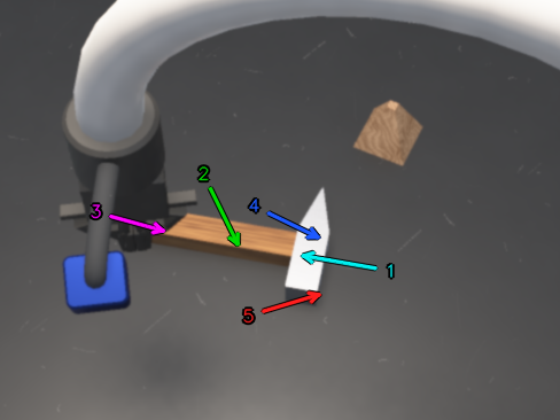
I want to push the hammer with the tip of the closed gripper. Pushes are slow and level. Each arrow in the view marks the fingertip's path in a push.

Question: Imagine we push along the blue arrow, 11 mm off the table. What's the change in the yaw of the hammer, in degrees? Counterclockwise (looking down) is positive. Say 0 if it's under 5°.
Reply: -23
